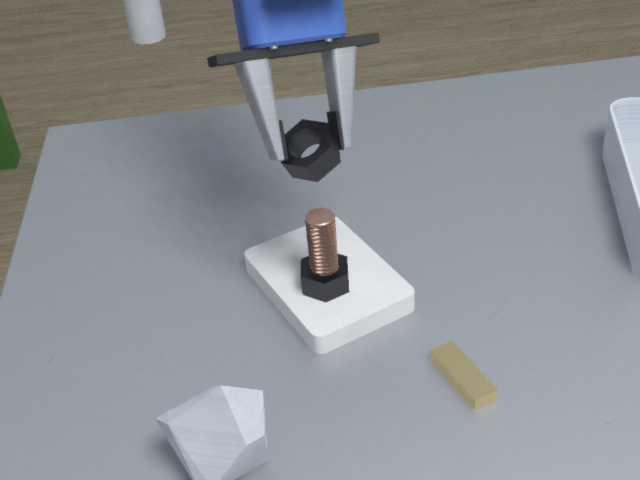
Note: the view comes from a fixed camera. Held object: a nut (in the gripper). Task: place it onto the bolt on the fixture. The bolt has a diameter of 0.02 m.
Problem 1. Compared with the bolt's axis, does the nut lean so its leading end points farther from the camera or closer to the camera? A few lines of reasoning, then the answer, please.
Leading end at (315,158)
10 mm back along its center line: (309,149)
If it were straight, that would be at (314,144)
The difference has a component of 2.9 px closer to the camera
At about 0.86 px/mm, that's 2.9 / 0.86 = 3.4 mm
Its back end leans asin(3.4 / 10) = 20° that way, so its leading end points farther from the camera
Answer: Farther
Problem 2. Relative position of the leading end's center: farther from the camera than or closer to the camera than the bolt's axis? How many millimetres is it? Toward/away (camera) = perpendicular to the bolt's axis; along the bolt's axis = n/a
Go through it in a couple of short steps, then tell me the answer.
Leading end at (315,158), bolt at (319,215)
Gap along the axis ≈ 44.2 mm
Pushed straight on, it lands at (320,216)
Its miss has a component of 0.6 px closer to the camera
Scale that way ≈ 0.91 px/mm
Offset = 0.6 / 0.91 = 0.7 mm
Answer: 0.7 mm closer
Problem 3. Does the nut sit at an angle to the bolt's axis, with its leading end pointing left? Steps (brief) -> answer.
Leading end at (315,158)
10 mm back along its center line: (309,149)
If it were straight, that would be at (314,144)
The difference has a component of 5.6 px left
At about 1.65 px/mm, that's 5.6 / 1.65 = 3.4 mm
Its back end leans asin(3.4 / 10) = 20° that way, so its leading end points right
Answer: No
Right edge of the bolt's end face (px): (333,214)
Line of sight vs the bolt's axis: 54 degrees
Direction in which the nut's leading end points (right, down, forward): [0.38, 0.46, 0.80]
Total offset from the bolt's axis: 0.8 mm
